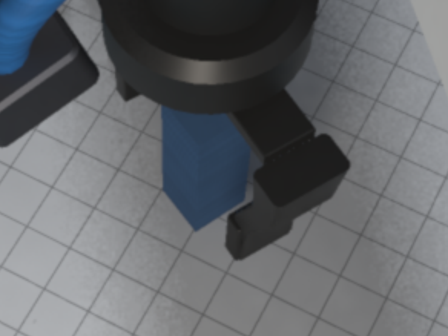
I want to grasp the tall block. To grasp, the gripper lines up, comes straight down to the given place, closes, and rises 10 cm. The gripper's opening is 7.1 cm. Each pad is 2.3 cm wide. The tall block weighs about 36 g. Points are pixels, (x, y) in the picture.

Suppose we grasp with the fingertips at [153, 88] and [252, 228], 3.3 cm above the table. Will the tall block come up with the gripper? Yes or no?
Yes
